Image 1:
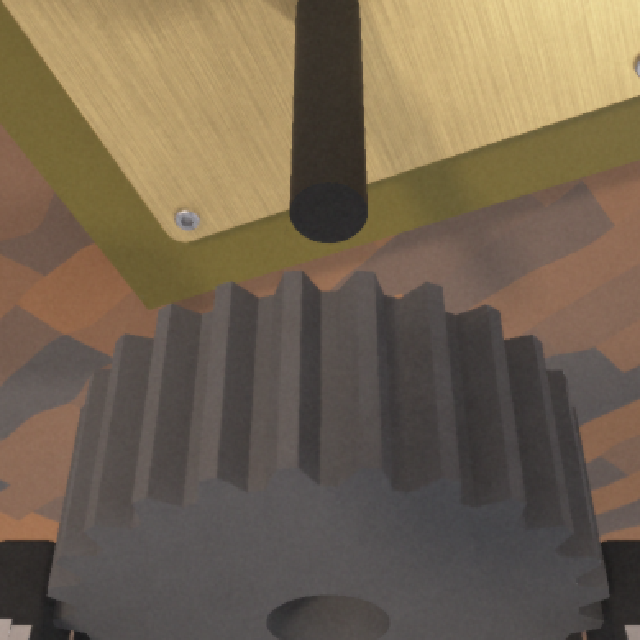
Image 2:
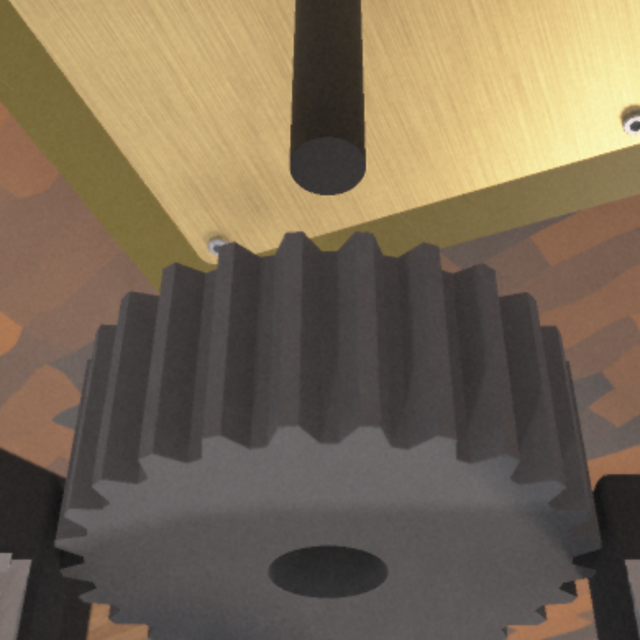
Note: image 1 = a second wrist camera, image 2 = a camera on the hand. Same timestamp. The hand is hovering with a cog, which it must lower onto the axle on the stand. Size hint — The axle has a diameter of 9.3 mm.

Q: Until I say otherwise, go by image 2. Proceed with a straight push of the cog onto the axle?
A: Yes. It's lined up and straight, so guide it straight on.
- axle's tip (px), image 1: (328, 213)
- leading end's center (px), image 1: (328, 447)
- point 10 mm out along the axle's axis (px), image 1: (328, 273)
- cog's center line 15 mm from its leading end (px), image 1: (328, 582)
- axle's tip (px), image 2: (327, 167)
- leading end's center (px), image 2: (328, 398)
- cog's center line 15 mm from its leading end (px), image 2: (328, 532)
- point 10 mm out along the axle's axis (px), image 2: (327, 226)
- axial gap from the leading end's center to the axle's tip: 34 mm
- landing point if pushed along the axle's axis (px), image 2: (328, 167)
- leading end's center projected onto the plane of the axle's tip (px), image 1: (327, 213)
